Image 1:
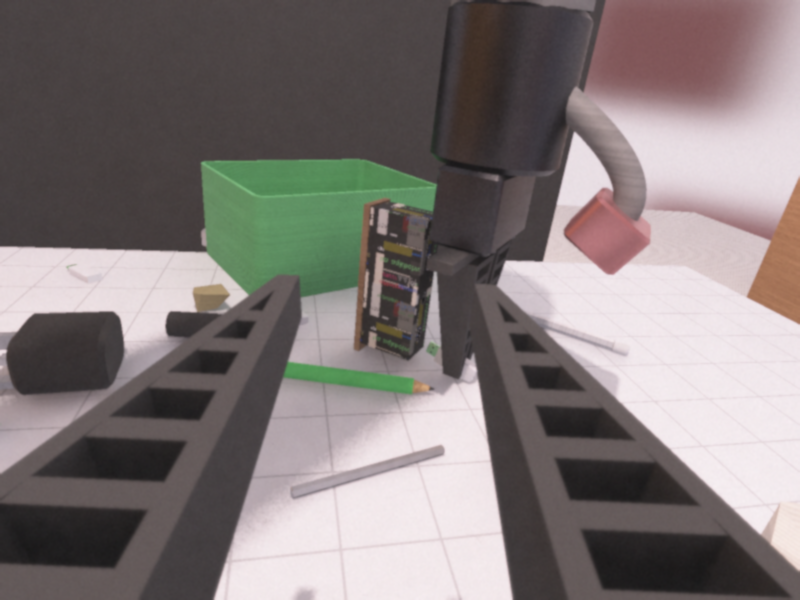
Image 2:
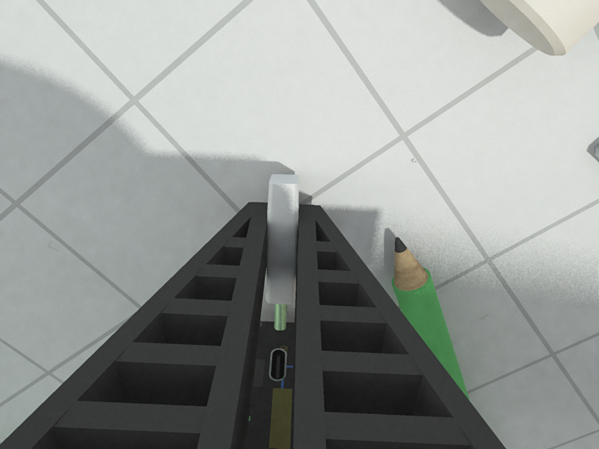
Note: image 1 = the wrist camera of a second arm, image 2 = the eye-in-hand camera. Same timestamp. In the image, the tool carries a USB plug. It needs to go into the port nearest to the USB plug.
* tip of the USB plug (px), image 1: x=428, y=346
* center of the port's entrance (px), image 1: x=418, y=334
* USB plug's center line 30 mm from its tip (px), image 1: x=470, y=372
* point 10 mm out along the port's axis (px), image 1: x=433, y=339
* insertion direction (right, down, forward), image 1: [-0.87, -0.28, 0.40]
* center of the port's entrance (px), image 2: x=278, y=364
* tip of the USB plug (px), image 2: x=280, y=322
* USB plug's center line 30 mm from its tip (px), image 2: x=284, y=191
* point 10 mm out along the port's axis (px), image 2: x=279, y=330
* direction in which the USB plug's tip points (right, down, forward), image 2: [-0.03, 0.96, 0.27]
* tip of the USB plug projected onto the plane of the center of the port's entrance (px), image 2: x=279, y=346
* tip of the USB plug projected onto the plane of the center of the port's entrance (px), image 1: x=417, y=342

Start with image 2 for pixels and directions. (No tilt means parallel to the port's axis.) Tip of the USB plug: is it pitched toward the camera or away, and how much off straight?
Toward, 15°

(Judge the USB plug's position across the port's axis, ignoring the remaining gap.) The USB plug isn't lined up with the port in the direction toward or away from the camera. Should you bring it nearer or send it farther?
Nearer

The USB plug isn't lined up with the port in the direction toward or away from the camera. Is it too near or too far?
Too far

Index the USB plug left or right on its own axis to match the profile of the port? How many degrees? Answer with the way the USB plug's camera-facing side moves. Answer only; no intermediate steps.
0°

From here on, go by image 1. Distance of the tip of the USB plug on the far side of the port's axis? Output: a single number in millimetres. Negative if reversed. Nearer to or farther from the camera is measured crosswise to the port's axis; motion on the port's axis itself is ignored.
+3

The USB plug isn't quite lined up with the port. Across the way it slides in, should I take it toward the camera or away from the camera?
toward
